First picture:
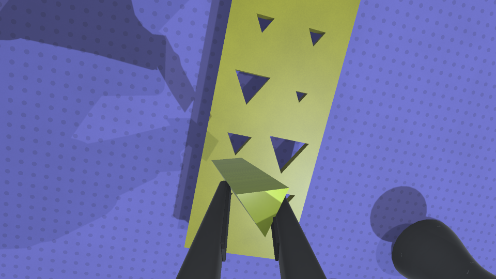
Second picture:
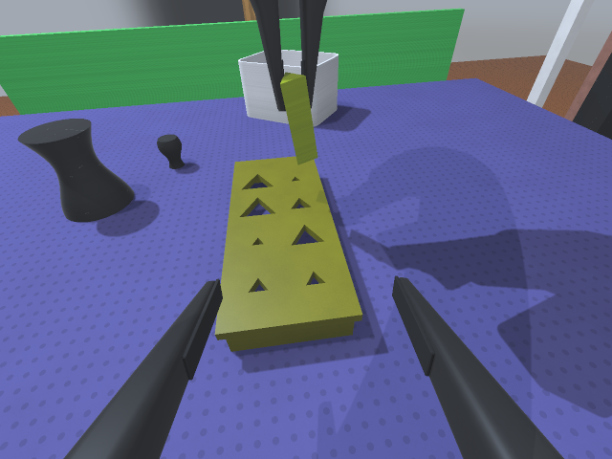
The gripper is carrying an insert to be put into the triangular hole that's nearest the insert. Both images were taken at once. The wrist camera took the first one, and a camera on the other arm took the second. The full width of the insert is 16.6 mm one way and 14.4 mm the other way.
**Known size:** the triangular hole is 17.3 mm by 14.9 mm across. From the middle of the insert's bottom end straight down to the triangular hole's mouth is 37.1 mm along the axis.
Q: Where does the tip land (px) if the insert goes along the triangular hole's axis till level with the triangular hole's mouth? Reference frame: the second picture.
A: (307,197)
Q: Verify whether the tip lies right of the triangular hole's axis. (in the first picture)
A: no
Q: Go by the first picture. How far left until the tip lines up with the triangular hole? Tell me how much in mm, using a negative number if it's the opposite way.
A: -8.4
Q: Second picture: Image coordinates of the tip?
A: (305,158)
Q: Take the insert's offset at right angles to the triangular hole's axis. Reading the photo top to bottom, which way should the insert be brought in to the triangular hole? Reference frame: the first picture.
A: Toward the top
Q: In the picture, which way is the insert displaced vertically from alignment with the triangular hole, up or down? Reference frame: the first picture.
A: Down
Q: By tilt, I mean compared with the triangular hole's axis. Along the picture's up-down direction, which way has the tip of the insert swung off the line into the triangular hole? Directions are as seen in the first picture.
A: Downward
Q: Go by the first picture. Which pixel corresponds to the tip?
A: (227,167)
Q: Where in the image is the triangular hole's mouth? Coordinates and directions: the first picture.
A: (238,141)
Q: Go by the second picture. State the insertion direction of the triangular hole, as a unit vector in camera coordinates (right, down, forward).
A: [0.04, 0.75, 0.66]
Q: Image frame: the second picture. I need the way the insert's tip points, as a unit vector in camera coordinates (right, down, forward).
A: [0.16, 0.63, 0.76]
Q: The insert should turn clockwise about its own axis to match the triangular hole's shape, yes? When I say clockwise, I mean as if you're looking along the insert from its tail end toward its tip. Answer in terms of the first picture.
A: yes
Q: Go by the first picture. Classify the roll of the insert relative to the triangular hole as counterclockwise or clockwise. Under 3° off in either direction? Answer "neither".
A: counterclockwise
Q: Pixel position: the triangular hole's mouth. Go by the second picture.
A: (300,204)
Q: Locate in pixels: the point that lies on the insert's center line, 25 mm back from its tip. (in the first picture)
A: (237,178)
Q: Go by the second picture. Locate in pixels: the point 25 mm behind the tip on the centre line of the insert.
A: (300,129)
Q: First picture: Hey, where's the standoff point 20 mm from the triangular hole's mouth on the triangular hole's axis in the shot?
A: (240,148)
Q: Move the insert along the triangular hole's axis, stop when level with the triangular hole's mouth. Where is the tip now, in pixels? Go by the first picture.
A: (226,151)
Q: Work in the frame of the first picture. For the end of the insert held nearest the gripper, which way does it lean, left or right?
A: right
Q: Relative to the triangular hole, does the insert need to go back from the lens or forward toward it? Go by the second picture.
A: Forward toward the lens, 8.9 mm.
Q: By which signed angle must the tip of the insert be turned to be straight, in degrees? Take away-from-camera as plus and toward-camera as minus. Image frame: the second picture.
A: -9°
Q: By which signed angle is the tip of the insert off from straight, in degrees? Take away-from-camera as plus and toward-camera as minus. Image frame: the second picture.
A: +9°
